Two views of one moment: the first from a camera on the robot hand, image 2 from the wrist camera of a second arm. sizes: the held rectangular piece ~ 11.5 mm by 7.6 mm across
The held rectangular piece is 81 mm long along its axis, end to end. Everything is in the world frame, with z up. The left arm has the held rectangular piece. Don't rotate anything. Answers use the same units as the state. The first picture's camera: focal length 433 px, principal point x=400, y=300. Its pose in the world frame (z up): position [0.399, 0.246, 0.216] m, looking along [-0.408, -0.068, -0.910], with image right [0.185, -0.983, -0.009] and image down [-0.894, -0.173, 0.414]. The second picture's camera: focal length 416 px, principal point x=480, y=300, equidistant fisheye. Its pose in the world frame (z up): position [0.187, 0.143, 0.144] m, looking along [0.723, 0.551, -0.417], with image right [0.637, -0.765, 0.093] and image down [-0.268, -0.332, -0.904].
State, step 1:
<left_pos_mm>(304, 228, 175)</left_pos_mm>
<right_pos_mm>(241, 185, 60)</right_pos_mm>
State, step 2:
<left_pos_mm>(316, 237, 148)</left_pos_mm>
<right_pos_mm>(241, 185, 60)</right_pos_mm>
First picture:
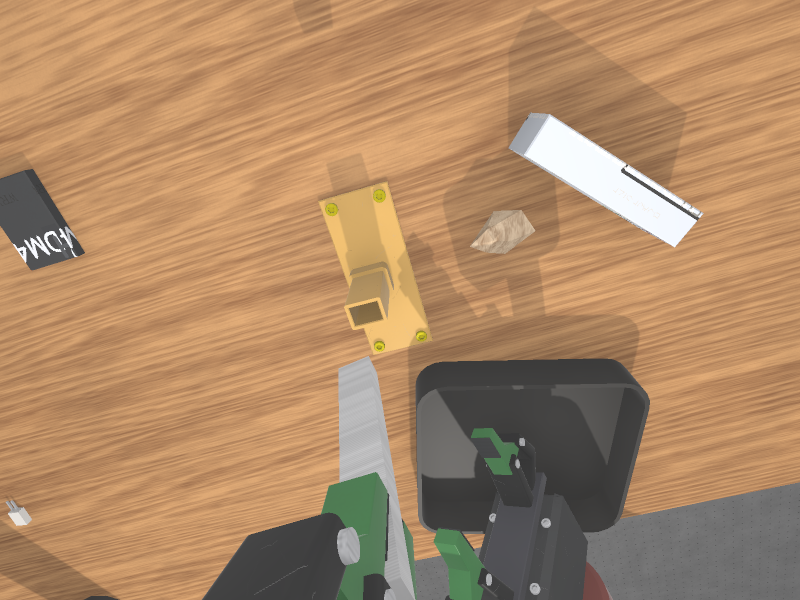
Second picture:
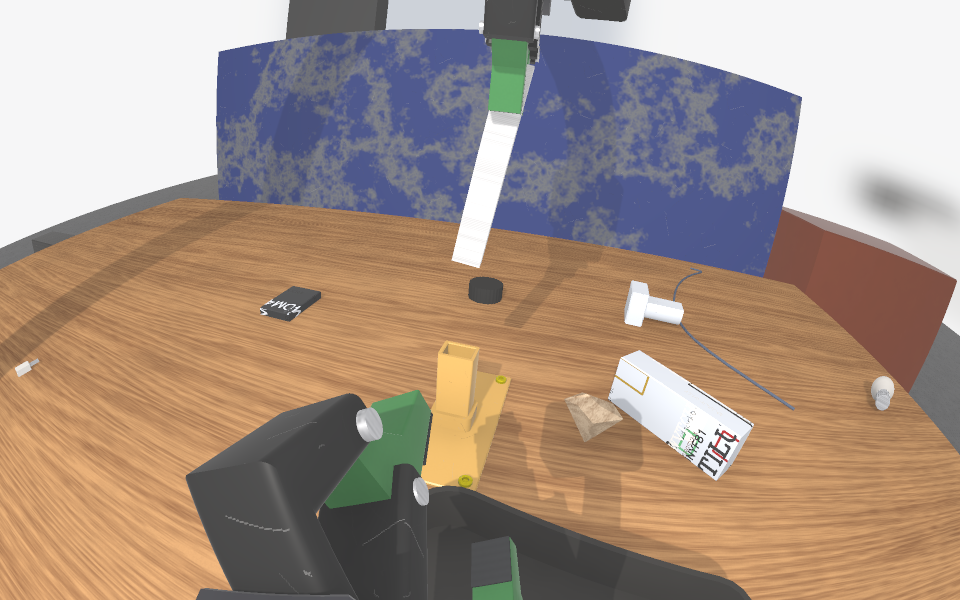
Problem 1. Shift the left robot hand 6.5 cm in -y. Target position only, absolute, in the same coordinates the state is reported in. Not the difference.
(316, 172, 148)
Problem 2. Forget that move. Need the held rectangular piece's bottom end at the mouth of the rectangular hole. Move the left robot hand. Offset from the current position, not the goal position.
(1, 1, -44)
